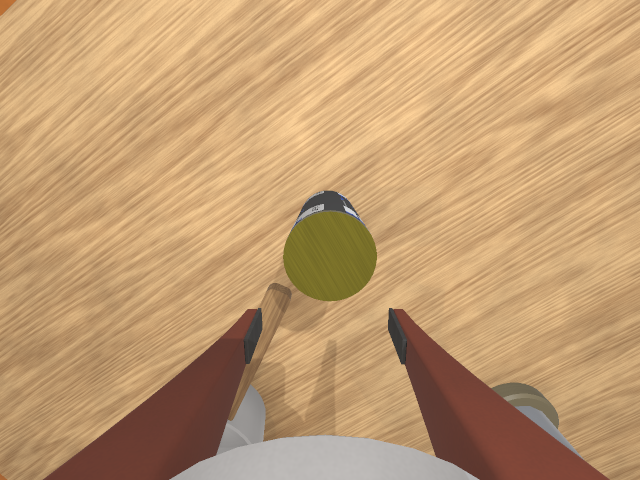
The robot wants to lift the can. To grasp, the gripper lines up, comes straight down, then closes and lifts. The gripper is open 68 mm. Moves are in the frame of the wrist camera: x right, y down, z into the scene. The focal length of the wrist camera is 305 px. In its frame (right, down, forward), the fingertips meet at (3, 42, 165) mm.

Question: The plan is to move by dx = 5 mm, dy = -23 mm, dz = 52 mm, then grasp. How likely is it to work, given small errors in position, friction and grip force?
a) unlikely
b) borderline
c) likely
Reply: b

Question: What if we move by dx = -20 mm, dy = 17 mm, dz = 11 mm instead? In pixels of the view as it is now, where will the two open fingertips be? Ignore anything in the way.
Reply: (231, 342) and (349, 342)

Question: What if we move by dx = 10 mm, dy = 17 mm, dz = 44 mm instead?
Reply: (289, 326) and (388, 326)
